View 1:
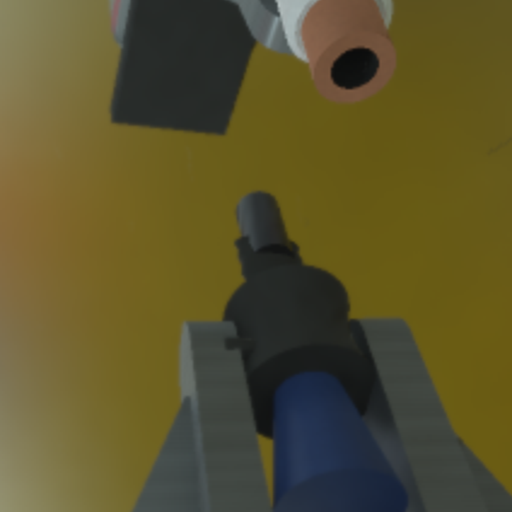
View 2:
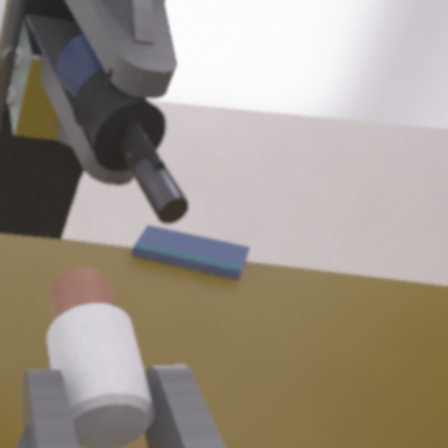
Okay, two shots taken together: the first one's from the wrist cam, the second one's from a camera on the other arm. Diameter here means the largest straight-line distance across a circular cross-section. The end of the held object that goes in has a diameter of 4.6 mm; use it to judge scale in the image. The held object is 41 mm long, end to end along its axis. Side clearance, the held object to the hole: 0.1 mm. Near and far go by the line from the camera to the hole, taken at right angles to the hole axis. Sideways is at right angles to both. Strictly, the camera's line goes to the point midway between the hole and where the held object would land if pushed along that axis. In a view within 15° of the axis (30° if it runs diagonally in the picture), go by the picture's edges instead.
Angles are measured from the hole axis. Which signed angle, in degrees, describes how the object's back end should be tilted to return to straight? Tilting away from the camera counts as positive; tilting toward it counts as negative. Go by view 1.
+9°
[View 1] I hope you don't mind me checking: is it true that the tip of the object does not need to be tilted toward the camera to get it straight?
No
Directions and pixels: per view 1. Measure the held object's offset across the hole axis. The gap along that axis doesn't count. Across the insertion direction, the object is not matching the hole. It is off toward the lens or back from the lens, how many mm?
Back from the lens, 7.9 mm.
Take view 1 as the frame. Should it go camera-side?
Yes.
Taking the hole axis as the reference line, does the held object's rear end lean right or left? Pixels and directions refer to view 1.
Right
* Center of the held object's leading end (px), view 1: (256, 208)
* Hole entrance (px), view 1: (354, 68)
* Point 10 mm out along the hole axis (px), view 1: (375, 131)
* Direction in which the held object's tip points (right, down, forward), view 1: [-0.04, -0.69, 0.72]
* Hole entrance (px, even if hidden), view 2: (79, 289)
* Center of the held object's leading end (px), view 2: (173, 211)
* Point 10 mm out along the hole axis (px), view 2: (70, 243)
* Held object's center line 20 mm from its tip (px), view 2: (125, 130)
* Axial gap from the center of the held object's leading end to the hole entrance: 7.4 mm
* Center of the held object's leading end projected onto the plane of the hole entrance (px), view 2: (186, 245)
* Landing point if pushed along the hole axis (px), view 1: (247, 163)
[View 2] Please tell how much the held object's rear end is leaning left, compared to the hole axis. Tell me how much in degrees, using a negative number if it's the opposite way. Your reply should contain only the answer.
8
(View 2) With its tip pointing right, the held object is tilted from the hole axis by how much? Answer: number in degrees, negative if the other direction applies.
8
